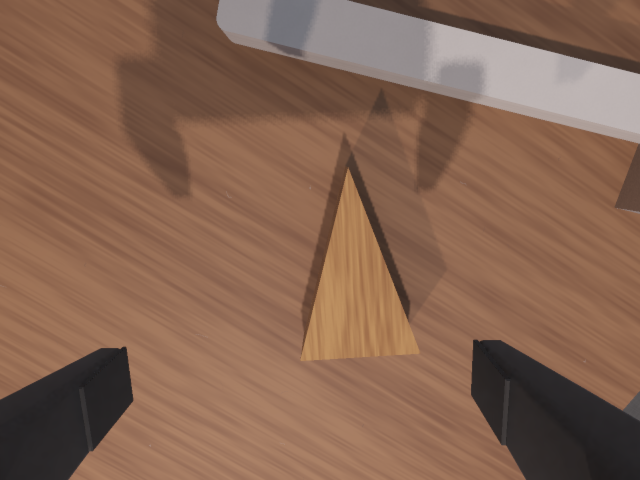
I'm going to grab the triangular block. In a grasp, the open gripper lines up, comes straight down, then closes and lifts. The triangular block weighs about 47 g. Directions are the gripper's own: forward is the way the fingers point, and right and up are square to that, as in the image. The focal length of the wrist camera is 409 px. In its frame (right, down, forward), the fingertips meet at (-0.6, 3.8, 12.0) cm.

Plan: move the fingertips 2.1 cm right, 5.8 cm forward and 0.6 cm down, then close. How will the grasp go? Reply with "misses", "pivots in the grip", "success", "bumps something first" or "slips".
misses

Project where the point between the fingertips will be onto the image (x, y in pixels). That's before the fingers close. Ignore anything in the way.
(356, 314)

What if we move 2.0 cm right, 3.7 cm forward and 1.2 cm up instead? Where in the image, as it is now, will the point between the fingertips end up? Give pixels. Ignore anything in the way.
(359, 289)

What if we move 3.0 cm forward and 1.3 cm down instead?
(306, 362)

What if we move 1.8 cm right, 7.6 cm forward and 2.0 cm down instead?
(348, 328)
